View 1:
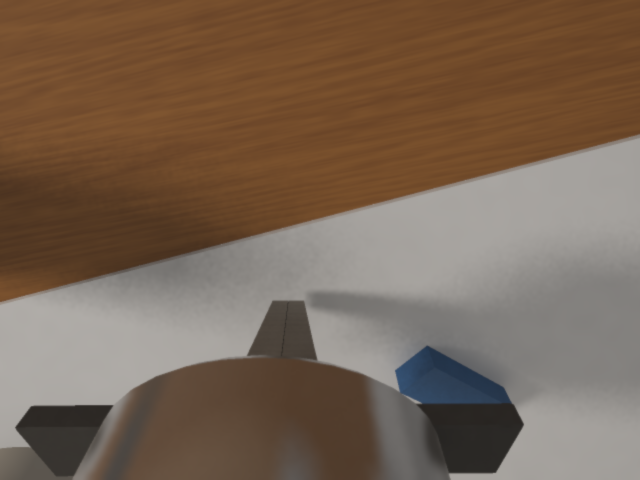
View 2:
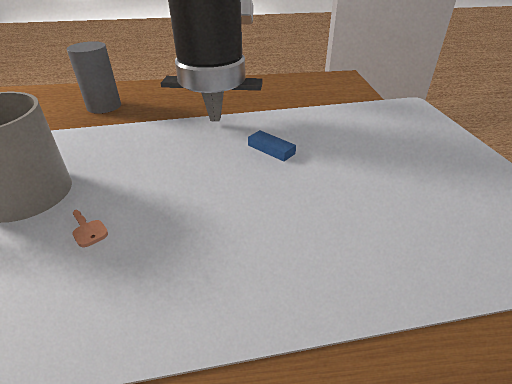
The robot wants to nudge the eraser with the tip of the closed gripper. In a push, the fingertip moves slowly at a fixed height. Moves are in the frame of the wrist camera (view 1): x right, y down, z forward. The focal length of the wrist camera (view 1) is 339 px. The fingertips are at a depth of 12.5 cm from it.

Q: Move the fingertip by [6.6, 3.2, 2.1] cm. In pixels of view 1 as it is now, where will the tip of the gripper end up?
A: [446, 372]

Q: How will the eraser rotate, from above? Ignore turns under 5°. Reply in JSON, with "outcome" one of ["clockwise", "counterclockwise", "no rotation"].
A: {"outcome": "clockwise"}

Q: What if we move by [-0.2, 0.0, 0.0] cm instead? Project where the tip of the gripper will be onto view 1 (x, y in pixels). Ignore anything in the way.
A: [284, 308]
